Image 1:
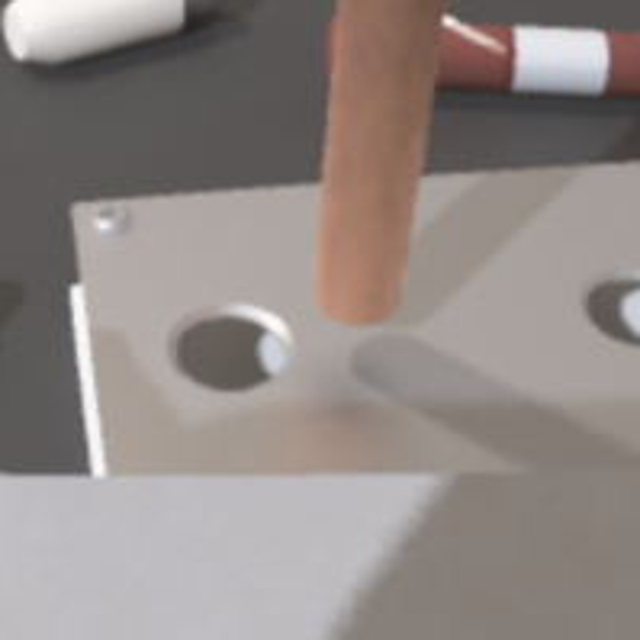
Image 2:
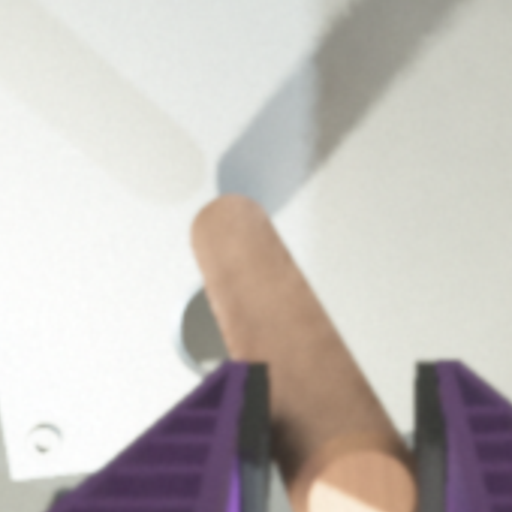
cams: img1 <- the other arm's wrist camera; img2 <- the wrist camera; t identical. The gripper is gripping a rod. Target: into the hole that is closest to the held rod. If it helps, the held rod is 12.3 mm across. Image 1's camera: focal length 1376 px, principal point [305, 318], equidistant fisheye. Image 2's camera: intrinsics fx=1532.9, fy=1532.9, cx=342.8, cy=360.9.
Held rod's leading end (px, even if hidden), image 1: [355, 299]
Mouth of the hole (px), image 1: [230, 346]
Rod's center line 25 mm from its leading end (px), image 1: [371, 170]
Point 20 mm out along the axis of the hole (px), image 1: [234, 239]
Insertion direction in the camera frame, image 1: [-0.06, 0.73, 0.68]
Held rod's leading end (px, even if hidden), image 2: [229, 233]
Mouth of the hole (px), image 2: [230, 329]
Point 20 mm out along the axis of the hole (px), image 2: [232, 375]
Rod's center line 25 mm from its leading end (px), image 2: [256, 286]
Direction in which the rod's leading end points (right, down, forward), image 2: [-0.20, -0.35, 0.92]
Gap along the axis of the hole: 9 mm
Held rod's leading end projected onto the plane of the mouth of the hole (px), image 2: [229, 218]
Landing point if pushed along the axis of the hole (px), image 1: [350, 344]
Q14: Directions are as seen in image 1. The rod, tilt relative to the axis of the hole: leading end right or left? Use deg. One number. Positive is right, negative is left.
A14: 0
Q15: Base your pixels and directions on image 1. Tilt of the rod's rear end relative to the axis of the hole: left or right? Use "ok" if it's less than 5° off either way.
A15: ok
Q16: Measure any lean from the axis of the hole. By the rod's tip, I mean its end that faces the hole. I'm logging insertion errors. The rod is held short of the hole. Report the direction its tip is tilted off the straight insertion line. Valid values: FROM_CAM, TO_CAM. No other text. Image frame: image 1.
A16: FROM_CAM
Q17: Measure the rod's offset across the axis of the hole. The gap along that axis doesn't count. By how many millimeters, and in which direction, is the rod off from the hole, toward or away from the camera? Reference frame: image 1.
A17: 2 mm away from the camera
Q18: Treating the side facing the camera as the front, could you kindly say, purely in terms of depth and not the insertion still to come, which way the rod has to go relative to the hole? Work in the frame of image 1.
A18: Toward the front
